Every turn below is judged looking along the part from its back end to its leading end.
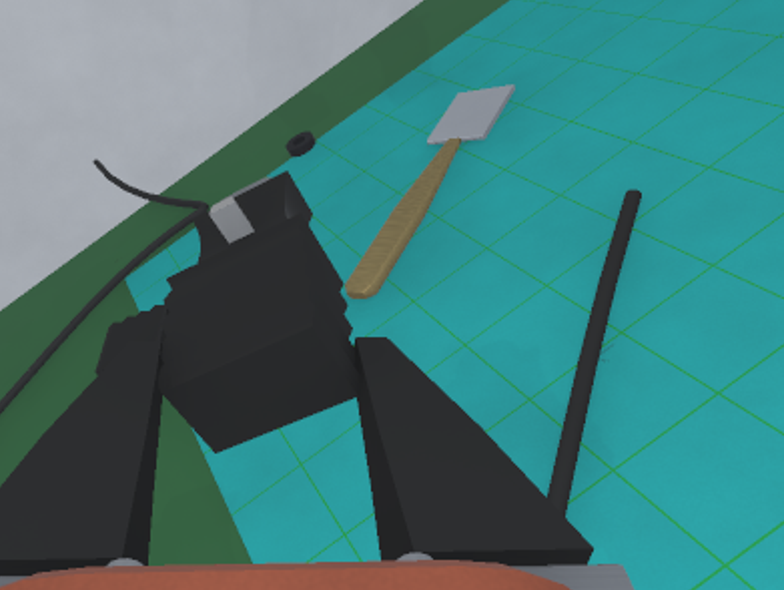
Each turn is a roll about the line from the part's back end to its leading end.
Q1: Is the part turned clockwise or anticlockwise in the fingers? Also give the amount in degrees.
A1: Anticlockwise, 29 degrees
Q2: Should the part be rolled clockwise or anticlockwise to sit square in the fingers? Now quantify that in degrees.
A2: Clockwise, 29 degrees
